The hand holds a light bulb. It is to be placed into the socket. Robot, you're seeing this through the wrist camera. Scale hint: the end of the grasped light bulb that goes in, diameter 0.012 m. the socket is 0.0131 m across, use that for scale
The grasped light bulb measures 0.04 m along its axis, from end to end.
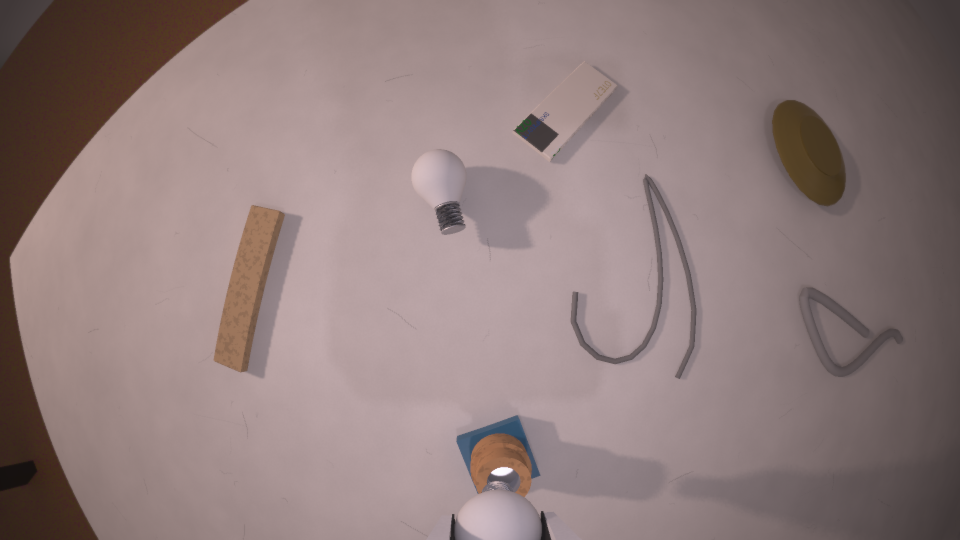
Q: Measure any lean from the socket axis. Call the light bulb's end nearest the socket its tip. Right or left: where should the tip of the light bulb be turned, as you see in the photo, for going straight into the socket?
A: left
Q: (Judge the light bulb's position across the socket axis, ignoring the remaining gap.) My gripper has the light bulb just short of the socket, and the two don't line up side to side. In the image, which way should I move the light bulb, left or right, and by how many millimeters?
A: Right, 3.0 mm
